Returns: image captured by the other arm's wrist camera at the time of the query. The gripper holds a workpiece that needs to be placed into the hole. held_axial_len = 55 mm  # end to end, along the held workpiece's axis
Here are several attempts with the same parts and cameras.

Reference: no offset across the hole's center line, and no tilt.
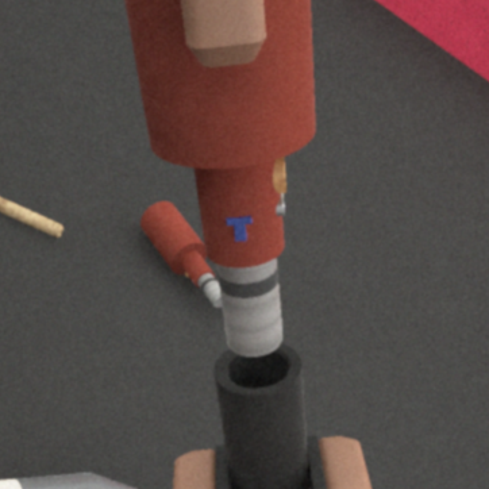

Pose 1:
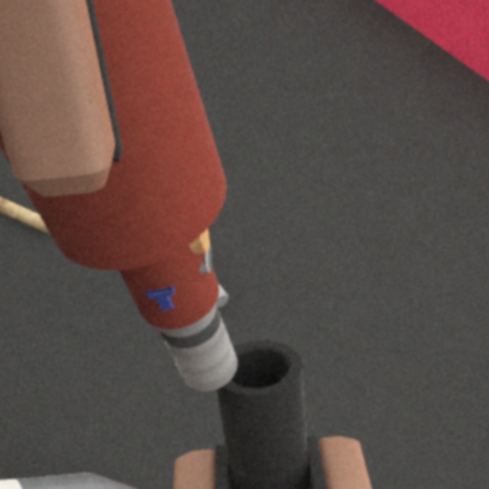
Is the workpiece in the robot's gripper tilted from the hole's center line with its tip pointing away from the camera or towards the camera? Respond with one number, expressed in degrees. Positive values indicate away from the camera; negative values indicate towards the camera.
14

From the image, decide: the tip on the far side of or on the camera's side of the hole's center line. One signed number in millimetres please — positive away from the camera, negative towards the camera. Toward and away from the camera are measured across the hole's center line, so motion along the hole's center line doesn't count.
-3
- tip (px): [210, 368]
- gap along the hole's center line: 3 mm

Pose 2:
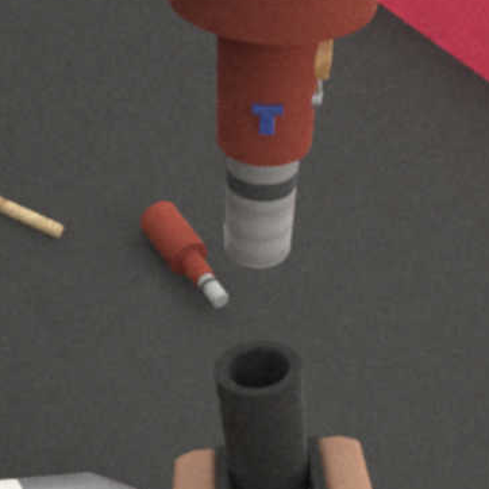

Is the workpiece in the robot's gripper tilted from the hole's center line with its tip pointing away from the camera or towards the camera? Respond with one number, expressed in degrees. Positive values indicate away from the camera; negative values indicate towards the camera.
11

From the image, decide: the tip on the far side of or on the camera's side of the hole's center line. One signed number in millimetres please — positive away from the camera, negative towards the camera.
-5
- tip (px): [257, 247]
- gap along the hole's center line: 20 mm

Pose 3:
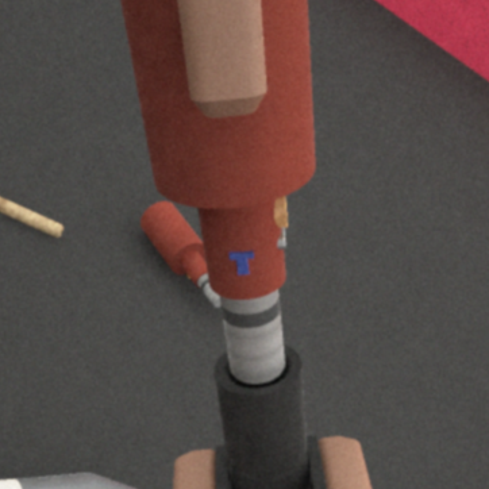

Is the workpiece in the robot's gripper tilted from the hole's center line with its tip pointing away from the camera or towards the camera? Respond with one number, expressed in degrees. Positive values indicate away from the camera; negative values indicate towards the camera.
0

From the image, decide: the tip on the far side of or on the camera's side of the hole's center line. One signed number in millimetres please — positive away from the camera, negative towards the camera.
0
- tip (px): [257, 366]
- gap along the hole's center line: 0 mm

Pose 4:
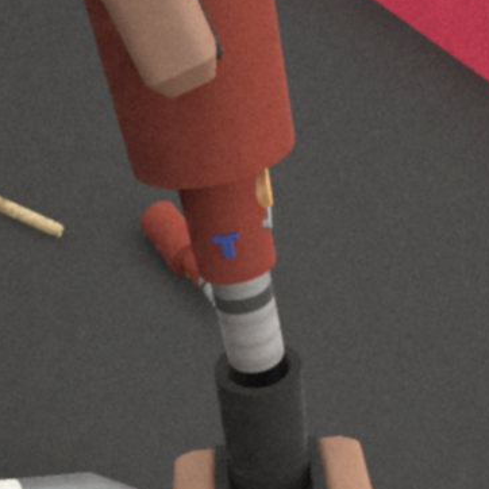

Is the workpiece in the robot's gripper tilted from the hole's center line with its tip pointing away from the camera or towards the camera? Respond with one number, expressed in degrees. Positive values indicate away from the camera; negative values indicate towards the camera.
-1

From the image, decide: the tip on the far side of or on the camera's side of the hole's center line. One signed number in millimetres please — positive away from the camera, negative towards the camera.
-1
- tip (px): [256, 355]
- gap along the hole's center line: 3 mm

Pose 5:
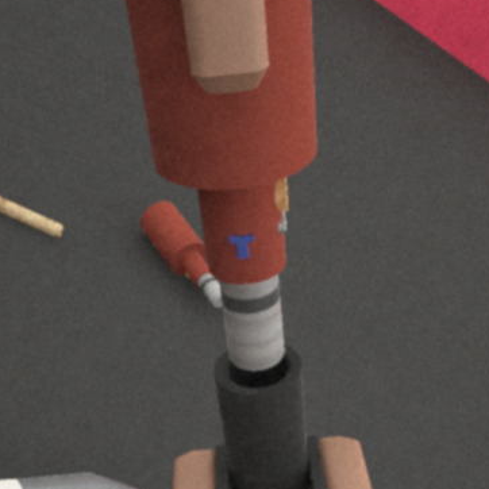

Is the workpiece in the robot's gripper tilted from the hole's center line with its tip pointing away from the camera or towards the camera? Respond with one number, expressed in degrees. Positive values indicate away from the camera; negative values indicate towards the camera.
0

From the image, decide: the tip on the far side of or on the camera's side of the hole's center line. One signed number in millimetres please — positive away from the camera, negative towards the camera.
0
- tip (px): [256, 354]
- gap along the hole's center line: 2 mm

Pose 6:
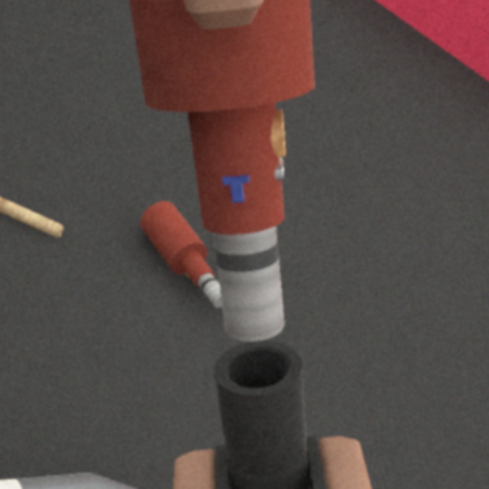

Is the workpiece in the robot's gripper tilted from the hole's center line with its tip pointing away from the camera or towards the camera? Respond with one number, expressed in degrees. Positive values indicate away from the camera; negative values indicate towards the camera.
-9

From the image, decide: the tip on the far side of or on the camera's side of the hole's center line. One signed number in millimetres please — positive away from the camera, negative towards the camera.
-3
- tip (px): [254, 328]
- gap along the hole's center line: 8 mm

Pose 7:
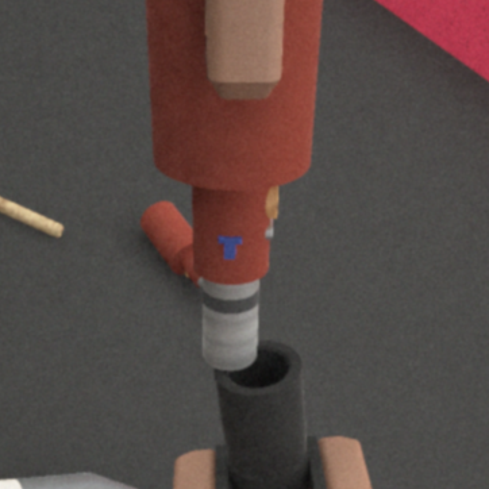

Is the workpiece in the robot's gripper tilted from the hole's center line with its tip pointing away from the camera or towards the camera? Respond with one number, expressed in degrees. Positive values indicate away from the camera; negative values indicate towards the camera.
-1

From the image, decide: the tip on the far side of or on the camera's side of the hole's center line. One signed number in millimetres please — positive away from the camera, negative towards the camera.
2
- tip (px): [229, 355]
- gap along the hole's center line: 1 mm
